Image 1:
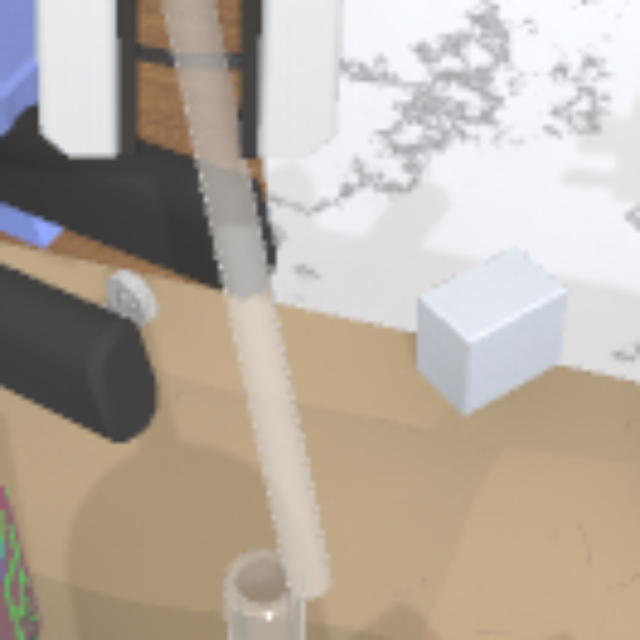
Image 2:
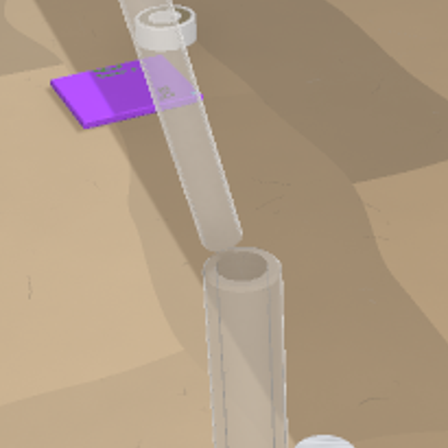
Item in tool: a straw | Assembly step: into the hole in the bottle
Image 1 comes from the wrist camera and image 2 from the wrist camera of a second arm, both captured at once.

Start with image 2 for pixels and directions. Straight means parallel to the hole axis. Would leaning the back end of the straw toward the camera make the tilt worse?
Yes
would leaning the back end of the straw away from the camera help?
yes
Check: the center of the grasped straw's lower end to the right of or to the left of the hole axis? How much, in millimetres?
left, 1.9 mm
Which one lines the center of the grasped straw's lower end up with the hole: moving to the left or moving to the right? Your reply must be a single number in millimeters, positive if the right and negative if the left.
1.9
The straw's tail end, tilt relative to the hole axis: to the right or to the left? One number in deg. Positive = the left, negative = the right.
10
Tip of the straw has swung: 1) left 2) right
2
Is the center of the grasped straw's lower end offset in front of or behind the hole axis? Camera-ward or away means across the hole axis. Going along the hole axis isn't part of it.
behind
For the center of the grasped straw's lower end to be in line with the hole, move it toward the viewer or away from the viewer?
toward
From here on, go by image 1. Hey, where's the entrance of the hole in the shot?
(262, 580)
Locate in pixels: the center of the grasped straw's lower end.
(309, 584)
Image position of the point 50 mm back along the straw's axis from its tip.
(210, 107)
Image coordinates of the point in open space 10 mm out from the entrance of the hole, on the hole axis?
(257, 519)
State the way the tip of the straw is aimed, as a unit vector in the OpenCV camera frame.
[0.19, 0.91, 0.38]
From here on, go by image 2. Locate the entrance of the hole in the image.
(241, 266)
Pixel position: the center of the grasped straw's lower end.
(221, 235)
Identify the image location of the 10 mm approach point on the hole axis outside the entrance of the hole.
(237, 179)
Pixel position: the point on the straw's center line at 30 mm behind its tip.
(151, 19)
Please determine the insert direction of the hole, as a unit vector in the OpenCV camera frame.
[0.10, 0.89, 0.44]
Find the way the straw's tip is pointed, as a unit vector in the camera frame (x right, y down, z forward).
[0.28, 0.70, 0.66]
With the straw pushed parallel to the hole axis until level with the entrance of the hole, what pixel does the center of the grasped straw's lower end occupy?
(221, 243)
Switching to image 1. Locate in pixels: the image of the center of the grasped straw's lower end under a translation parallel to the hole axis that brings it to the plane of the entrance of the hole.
(309, 589)
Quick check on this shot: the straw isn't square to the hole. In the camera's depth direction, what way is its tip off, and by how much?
Toward the camera, 19°
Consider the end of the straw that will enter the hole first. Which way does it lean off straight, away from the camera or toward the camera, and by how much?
Toward the camera, 19°
